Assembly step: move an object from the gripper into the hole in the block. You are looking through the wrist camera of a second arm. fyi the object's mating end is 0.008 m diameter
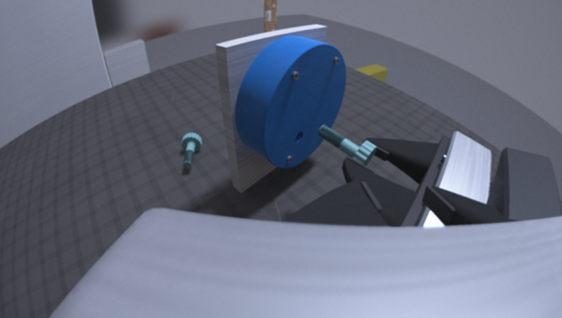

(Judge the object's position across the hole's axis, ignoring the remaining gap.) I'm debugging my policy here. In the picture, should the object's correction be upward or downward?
Downward

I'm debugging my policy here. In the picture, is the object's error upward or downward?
Upward

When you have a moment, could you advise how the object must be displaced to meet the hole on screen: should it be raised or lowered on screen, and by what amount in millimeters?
Lowered, 10.5 mm

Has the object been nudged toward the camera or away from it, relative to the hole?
Toward it

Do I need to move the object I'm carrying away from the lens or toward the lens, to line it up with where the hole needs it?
I need to move it away from the lens.

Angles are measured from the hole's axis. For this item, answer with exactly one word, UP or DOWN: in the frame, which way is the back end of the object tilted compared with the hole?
DOWN

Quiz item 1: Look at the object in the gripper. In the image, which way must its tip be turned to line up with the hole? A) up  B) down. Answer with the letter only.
B
